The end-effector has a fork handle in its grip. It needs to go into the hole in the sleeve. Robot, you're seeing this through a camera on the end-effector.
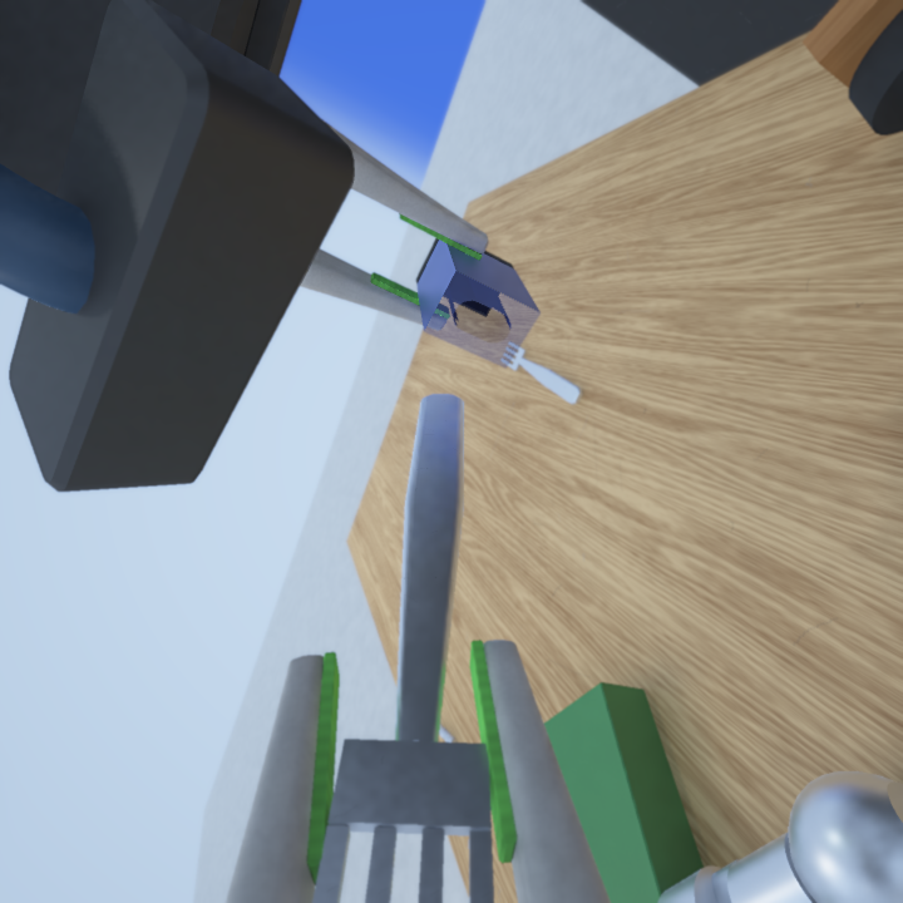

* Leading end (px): [442, 398]
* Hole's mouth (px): [482, 322]
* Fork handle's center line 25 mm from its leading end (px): [439, 439]
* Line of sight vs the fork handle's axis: 25°
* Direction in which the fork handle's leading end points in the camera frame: [0.02, -0.50, 0.86]
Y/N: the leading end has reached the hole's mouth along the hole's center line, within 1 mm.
Yes
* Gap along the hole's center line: 0.07 cm
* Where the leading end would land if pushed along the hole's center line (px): [442, 397]
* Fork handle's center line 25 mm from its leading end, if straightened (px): [451, 447]
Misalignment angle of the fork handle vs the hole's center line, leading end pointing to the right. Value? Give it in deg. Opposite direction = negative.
5
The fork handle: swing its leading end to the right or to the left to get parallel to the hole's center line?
Left
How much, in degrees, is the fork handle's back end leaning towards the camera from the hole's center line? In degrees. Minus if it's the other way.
7
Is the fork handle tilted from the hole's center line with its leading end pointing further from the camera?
Yes
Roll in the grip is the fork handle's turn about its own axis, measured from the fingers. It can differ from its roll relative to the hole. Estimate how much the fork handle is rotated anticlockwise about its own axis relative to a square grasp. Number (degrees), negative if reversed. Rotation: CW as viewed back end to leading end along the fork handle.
-1
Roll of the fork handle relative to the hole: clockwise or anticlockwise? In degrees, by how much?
26° anticlockwise
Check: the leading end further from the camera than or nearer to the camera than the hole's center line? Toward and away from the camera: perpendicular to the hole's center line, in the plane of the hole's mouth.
Further
